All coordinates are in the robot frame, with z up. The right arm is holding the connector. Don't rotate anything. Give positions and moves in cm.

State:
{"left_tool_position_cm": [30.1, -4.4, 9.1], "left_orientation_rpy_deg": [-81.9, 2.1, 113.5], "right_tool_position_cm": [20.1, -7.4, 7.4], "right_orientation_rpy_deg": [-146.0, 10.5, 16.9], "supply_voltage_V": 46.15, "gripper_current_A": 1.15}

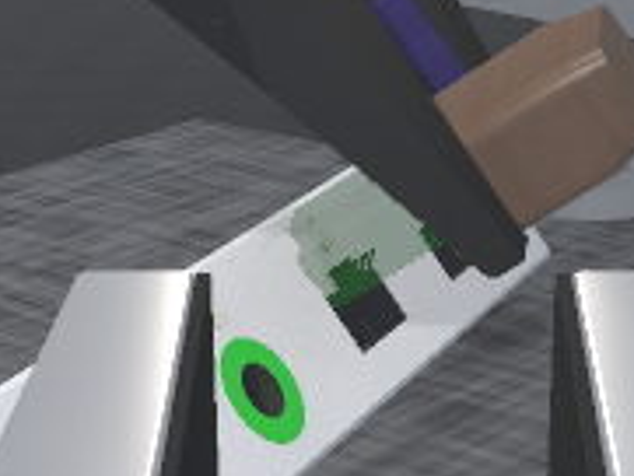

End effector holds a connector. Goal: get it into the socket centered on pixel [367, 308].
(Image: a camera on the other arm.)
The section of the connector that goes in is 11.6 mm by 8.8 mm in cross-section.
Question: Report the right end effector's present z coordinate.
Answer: 7.4 cm
